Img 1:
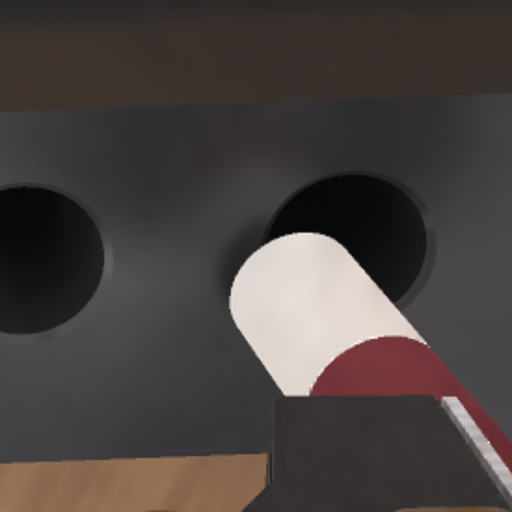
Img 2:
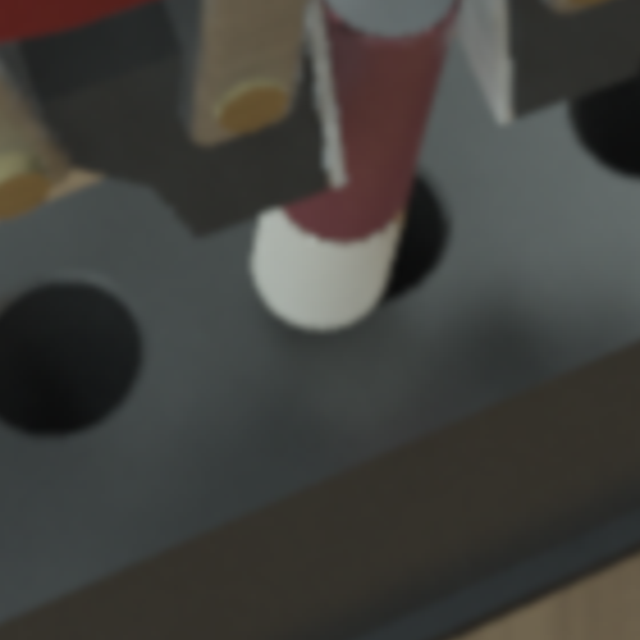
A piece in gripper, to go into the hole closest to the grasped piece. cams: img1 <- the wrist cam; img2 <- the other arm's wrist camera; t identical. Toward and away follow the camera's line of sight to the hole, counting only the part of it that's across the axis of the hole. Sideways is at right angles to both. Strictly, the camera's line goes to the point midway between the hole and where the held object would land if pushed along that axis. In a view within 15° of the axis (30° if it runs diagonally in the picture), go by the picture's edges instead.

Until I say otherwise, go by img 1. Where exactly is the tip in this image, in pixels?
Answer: (290, 287)
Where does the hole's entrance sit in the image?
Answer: (347, 252)
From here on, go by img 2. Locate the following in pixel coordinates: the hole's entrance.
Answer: (364, 225)
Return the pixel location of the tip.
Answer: (319, 266)
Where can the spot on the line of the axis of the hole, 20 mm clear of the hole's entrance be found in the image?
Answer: (347, 93)
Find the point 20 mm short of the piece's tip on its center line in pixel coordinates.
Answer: (347, 145)
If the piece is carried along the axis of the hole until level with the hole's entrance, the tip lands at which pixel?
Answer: (320, 273)
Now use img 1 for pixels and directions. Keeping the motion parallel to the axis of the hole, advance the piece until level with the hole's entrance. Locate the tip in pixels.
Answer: (287, 281)
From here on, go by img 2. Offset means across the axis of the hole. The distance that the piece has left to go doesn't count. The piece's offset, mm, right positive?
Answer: -4.0 mm
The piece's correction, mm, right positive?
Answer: 4.0 mm
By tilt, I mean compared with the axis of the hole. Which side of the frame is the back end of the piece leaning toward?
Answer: Right
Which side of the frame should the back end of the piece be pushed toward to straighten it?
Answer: Left
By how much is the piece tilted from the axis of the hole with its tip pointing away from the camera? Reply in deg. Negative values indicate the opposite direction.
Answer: 4
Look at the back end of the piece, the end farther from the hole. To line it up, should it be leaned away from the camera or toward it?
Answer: Away
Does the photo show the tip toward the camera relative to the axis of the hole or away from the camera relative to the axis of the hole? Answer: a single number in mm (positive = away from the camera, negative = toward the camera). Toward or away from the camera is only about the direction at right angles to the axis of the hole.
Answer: -3.5
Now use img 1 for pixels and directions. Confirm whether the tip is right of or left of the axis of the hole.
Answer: Left
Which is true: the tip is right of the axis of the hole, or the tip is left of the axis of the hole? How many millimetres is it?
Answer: Left, 5.3 mm
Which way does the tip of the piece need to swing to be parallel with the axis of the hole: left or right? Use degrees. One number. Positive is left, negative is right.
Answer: -4
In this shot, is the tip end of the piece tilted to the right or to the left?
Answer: It's tilted to the left.
